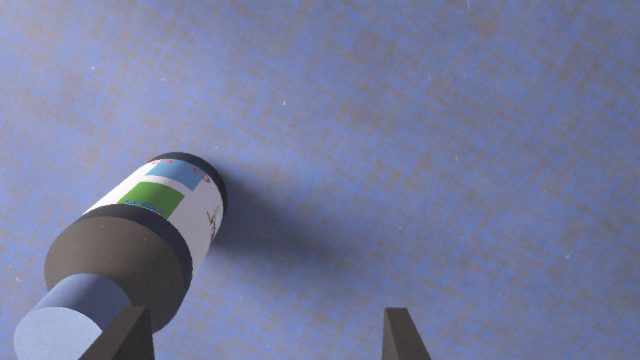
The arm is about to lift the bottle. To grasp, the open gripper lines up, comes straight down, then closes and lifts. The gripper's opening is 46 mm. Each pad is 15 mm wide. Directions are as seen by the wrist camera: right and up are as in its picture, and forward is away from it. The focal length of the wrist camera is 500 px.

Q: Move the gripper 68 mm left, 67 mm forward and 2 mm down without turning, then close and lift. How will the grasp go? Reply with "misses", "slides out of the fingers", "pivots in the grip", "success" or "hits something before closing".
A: success
